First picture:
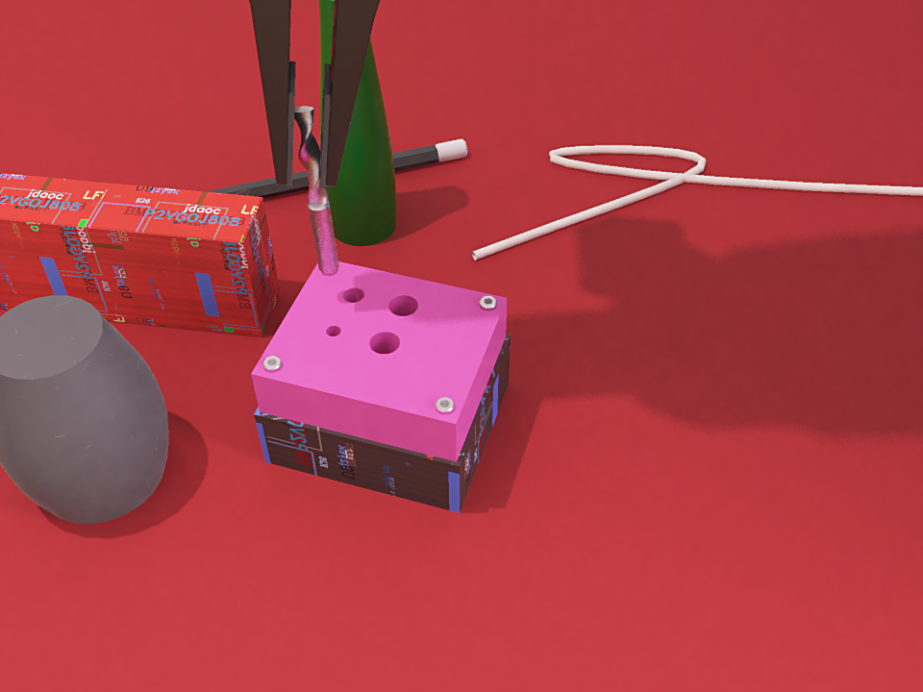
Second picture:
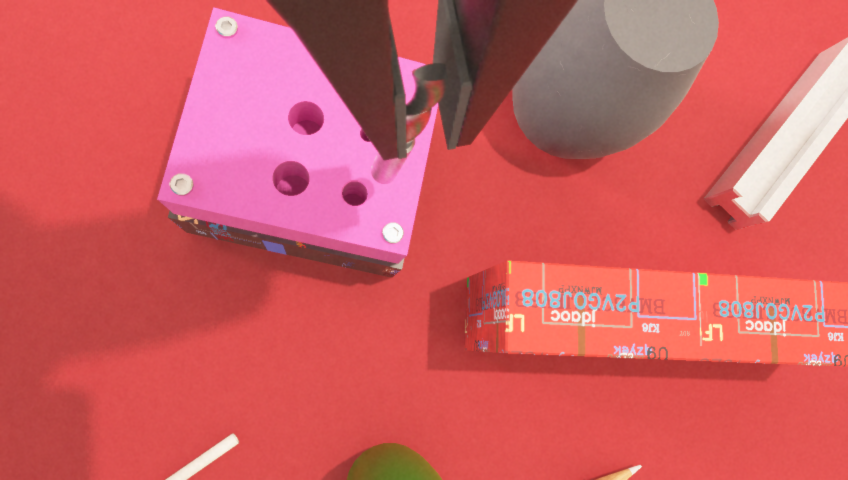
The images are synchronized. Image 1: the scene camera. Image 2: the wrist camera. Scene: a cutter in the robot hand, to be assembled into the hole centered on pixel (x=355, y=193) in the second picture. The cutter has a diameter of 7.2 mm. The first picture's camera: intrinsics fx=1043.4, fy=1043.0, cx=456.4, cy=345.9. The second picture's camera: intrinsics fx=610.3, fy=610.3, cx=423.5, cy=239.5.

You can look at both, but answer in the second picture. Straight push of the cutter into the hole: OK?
No. Shift the cutter 7 mm left and 3 mm down in the image. Then guide it straight in.
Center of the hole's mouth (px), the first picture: (353, 294)
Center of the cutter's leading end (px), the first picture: (329, 267)
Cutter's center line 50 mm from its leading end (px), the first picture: (308, 150)
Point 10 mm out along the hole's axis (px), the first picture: (351, 274)
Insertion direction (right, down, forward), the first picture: [0.01, 0.68, 0.73]
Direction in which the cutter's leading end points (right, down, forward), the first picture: [0.04, 0.68, 0.73]
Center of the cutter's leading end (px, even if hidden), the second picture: (383, 172)
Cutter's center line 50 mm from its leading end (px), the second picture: (417, 104)
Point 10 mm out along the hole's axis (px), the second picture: (357, 185)
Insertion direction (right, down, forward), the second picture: [-0.17, 0.16, 0.97]
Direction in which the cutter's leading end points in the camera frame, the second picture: [-0.20, 0.16, 0.97]
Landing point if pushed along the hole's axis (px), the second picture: (378, 185)
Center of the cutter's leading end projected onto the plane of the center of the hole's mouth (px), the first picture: (333, 298)
